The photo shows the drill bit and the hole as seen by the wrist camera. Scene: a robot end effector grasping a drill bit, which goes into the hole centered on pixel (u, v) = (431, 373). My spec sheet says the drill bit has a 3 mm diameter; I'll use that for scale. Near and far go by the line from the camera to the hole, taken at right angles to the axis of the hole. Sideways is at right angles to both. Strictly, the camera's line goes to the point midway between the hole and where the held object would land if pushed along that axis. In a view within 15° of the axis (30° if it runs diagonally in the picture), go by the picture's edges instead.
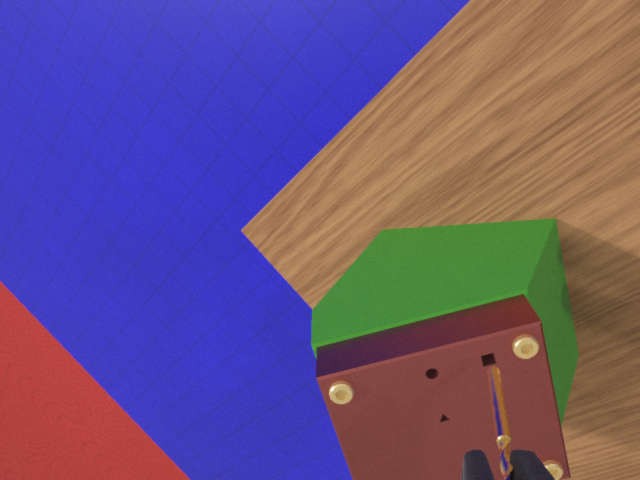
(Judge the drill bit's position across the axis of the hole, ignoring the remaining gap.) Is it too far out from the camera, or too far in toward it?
Too far in toward the camera, 4.2 mm.
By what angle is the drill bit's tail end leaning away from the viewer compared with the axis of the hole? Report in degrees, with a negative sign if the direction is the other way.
-4.5
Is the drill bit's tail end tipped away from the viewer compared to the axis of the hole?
no
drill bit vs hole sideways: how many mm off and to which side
14.8 mm, right
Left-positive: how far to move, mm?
14.8 mm
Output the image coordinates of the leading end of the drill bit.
(493, 371)
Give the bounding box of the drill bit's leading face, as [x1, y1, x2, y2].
[486, 365, 499, 376]
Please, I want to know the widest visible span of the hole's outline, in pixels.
13
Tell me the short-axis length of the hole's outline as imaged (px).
11
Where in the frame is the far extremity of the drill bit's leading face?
(495, 376)
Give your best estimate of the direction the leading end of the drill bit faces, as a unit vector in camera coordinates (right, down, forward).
[0.17, -0.36, 0.92]
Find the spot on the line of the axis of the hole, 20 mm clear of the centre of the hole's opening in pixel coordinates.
(445, 422)
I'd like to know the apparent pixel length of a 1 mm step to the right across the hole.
3.7
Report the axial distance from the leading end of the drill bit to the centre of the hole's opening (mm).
12.5
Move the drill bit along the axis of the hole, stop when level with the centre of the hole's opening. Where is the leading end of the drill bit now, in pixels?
(481, 343)
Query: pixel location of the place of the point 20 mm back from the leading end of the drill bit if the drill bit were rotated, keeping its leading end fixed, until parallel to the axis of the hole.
(517, 424)
